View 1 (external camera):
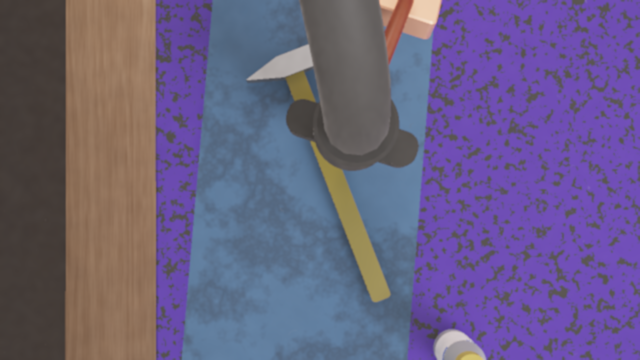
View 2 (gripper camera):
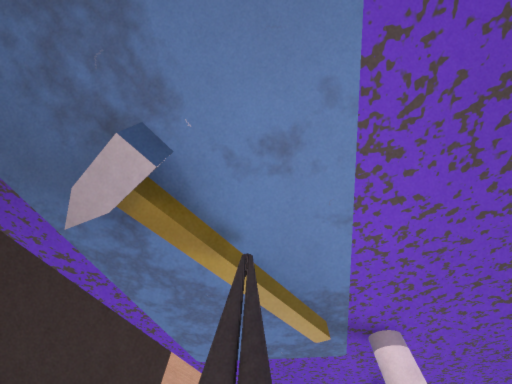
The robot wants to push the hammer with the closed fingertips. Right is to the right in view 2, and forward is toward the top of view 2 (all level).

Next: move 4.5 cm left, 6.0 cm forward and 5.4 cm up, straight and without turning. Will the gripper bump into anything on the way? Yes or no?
No
